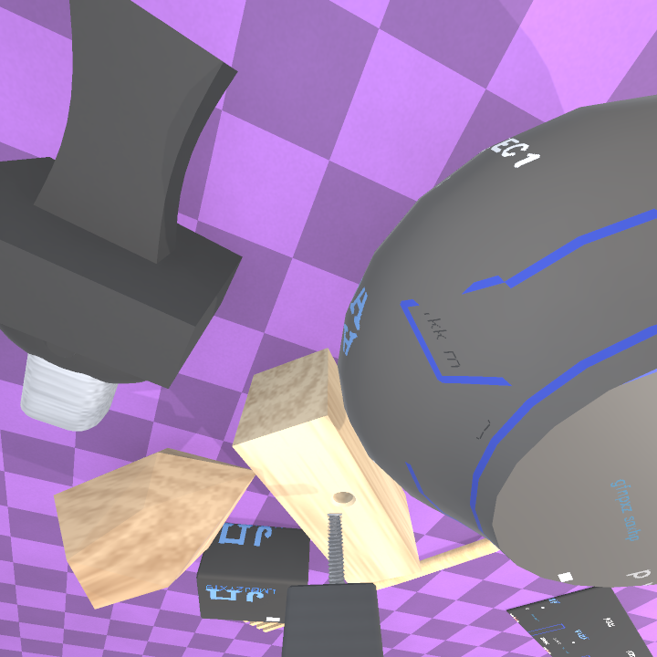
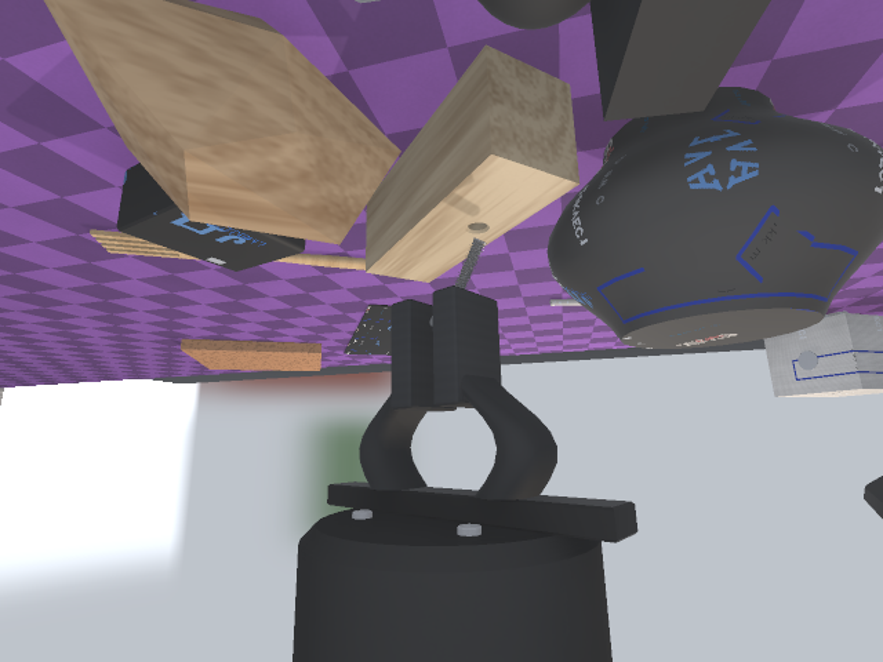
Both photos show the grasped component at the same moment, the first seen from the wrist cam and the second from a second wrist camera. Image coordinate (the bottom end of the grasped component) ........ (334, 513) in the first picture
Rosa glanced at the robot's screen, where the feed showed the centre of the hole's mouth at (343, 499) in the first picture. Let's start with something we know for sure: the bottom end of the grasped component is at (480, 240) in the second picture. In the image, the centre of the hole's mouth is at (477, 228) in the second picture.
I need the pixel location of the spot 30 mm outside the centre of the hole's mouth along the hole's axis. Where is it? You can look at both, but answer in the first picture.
(348, 649)
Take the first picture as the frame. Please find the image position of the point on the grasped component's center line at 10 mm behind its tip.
(336, 561)
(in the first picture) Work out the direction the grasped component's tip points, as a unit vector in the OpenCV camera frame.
[-0.02, -0.89, 0.46]
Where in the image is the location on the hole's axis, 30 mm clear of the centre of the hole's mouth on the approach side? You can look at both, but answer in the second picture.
(481, 334)
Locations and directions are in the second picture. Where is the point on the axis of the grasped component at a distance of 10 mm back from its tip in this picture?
(465, 275)
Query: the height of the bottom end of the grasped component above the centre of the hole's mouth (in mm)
5.0 mm
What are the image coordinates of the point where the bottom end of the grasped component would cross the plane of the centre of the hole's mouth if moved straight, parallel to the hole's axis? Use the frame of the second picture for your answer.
(479, 223)
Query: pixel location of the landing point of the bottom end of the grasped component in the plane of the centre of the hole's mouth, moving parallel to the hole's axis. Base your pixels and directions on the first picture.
(334, 494)
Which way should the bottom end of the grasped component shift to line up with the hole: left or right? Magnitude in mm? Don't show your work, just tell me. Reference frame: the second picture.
Left, 0.6 mm
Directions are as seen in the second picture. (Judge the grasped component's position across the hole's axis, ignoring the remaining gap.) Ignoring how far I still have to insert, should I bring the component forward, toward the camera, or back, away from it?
I should bring it back.
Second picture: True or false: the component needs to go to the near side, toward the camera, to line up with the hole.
False
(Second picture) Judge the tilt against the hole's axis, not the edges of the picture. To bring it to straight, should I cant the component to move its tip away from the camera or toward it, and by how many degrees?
Tip away from the camera, 20°
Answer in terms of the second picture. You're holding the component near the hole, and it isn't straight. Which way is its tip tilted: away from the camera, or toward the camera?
toward
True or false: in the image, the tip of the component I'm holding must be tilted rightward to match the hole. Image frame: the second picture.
False
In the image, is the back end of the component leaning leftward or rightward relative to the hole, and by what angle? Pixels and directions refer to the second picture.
Leftward, 26°
